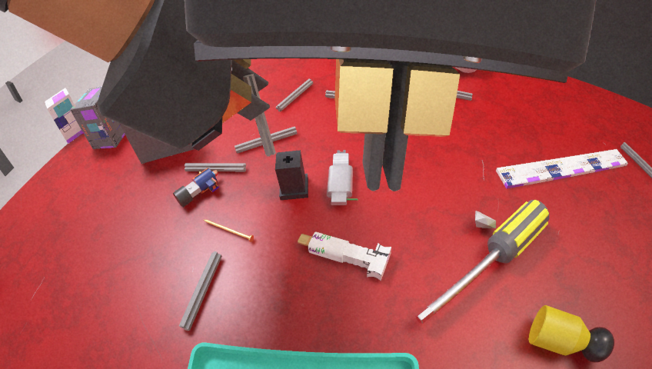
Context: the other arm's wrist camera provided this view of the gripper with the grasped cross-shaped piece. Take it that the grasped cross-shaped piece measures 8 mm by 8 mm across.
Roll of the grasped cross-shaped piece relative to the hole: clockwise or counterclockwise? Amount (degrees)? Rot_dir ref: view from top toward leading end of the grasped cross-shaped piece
Hard to tell from this view: somewhere between 32° clockwise and 4° counterclockwise. I'd look again from closer, or from another side.
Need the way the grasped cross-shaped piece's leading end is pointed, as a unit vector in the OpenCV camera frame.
[0.20, 0.85, 0.48]
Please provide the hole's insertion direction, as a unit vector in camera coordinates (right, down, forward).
[0.09, 0.68, 0.72]
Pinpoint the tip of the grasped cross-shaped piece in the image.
[270, 154]
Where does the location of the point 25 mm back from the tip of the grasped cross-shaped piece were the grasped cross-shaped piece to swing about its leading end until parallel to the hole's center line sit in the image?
[264, 128]
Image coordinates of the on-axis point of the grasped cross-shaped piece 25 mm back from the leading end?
[262, 124]
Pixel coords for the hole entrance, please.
[287, 159]
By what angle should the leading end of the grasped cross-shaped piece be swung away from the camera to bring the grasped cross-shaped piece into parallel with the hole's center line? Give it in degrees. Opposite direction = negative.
18
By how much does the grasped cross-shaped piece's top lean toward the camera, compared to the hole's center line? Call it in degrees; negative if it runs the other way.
-18
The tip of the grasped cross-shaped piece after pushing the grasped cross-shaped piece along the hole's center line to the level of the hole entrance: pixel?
[273, 163]
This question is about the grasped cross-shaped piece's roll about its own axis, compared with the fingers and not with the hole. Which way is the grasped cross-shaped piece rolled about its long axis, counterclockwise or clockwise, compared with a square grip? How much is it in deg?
Can't tell exactly from this view: somewhere between 32° clockwise and 3° counterclockwise. A closer look or another angle would help.
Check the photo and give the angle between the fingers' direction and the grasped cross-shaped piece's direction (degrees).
43
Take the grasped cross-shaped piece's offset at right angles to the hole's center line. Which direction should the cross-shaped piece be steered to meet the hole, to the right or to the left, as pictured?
It should be steered to the right.
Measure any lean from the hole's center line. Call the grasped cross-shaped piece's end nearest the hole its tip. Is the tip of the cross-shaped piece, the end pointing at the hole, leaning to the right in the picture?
Yes
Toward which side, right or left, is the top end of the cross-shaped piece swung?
left
